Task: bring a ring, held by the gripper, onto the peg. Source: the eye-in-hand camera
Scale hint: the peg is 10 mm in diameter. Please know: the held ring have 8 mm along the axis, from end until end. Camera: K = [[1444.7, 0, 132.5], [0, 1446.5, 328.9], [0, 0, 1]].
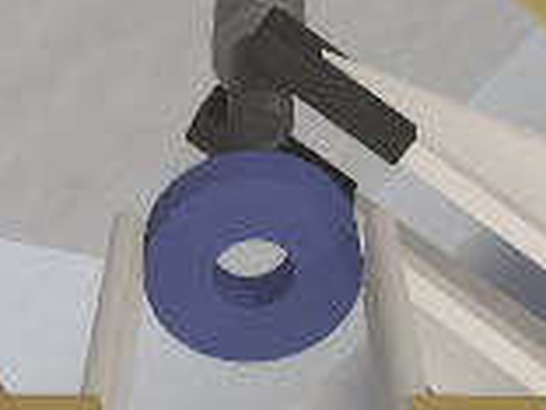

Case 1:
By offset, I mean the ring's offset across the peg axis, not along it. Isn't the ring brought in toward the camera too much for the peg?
No
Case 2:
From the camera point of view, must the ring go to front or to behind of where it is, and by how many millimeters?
To front, 8.4 mm
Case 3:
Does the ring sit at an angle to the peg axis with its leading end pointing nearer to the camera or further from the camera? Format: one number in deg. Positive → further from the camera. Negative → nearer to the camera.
-6
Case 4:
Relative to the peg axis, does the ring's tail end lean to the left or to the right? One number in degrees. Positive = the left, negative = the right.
-3
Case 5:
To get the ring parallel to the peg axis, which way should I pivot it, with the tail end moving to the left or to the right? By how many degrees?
3 degrees left
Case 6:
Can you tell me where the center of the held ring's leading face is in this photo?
(250, 243)
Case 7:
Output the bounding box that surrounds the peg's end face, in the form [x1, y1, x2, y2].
[240, 107, 281, 145]
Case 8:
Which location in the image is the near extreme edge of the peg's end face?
(260, 107)
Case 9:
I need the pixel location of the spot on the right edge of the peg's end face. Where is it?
(281, 126)
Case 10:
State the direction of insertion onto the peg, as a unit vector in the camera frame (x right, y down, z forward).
[0.07, -0.50, 0.86]
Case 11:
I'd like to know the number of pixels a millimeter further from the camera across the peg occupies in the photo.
6.3
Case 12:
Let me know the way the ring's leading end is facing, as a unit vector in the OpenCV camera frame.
[0.01, -0.58, 0.81]
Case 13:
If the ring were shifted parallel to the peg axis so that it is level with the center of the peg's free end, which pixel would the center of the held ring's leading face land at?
(250, 179)
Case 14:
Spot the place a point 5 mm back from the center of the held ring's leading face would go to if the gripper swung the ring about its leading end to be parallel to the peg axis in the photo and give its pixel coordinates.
(250, 260)
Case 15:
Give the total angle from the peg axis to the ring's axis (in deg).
7
